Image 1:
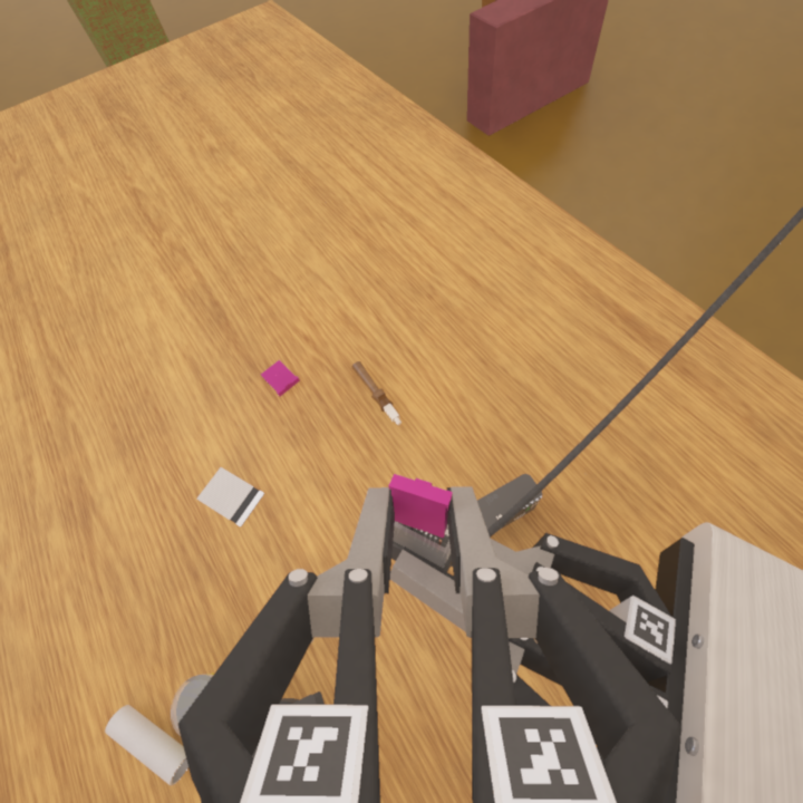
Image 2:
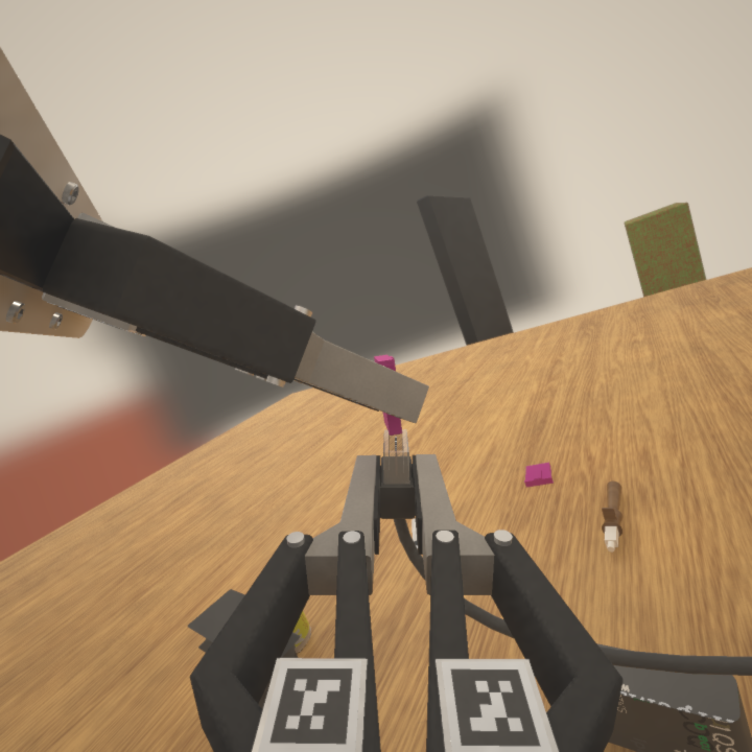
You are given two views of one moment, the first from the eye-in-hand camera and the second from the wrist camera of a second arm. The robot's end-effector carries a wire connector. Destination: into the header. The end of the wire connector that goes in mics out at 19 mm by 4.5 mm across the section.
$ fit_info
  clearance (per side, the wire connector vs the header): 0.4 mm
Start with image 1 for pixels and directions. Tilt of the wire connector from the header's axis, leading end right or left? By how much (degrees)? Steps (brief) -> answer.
Leading end at (420, 524)
20 mm back along its center line: (420, 498)
If it were straight, that would be at (426, 494)
The difference has a component of 5.6 px left
At about 2.97 px/mm, that's 5.6 / 2.97 = 1.9 mm
Its back end leans asin(1.9 / 20) = 5° that way, so its leading end points right
Final answer: Right, 5°

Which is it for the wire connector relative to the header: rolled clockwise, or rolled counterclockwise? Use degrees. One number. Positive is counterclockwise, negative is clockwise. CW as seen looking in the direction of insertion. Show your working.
Across its leading end, its midline runs from (397, 516) to (445, 532)
Matched to the header, that would run from (398, 513) to (444, 535)
So it's rolled about 7° counterclockwise
Final answer: +7

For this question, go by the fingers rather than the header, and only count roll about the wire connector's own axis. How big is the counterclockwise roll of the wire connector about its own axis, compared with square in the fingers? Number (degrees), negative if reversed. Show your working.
Across its leading end, its midline runs from (397, 516) to (445, 532)
Square in the fingers, that would run from (395, 524) to (446, 524)
So it's rolled about 21° clockwise
Final answer: -21

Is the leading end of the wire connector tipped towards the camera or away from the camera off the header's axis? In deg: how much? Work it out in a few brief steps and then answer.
Leading end at (420, 524)
20 mm back along its center line: (420, 498)
If it were straight, that would be at (426, 494)
The difference has a component of 4.6 px towards the camera
At about 2.51 px/mm, that's 4.6 / 2.51 = 1.8 mm
Its back end leans asin(1.8 / 20) = 5° that way, so its leading end points away from the camera
Final answer: Away, 5°

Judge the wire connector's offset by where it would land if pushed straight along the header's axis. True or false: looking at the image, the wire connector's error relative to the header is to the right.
False

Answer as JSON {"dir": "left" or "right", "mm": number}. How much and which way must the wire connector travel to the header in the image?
{"dir": "right", "mm": 1.7}

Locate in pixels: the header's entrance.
(424, 529)

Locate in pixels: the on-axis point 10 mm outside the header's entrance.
(427, 516)

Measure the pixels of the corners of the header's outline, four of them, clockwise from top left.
(404, 512), (450, 536), (445, 548), (398, 523)

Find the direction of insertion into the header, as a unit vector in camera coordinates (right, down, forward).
[-0.07, 0.70, 0.71]

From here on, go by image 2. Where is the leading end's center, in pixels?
(393, 428)

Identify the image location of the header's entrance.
(395, 440)

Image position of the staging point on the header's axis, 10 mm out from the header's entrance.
(395, 413)

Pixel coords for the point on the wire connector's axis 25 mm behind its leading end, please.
(383, 360)

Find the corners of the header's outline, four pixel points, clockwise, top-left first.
(388, 431), (402, 431), (403, 450), (388, 450)

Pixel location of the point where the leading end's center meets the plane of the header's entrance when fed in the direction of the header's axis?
(393, 438)

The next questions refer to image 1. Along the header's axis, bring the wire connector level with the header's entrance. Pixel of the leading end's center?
(419, 529)

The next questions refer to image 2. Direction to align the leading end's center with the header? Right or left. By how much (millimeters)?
Right, 0.9 mm
